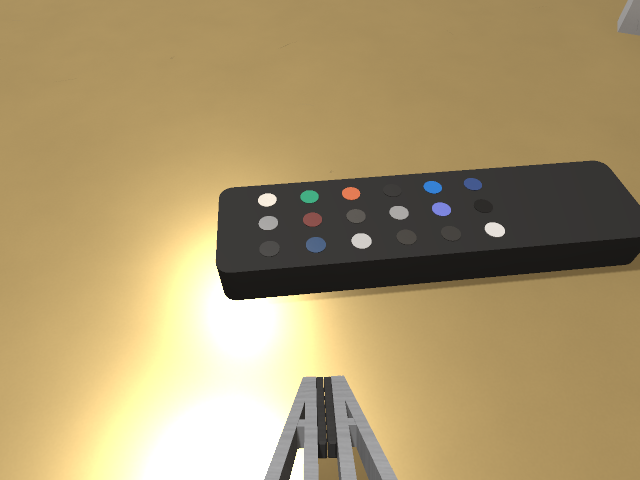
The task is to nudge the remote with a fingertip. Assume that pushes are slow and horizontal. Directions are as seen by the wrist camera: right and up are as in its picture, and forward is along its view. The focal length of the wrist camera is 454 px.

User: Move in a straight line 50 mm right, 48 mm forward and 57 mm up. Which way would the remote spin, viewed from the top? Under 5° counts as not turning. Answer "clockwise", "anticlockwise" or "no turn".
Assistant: no turn
